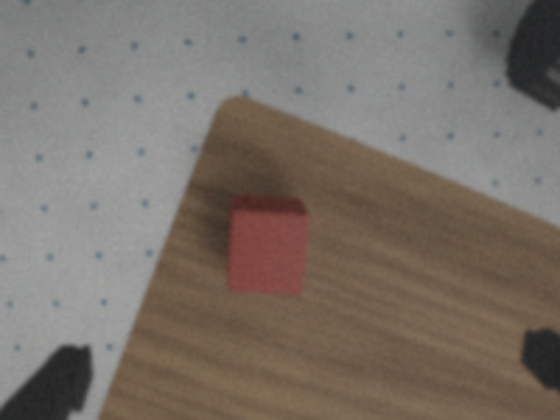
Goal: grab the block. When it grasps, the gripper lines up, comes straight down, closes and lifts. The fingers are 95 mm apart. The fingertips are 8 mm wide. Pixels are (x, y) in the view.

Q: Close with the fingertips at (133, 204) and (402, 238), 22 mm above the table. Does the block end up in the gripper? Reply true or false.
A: true
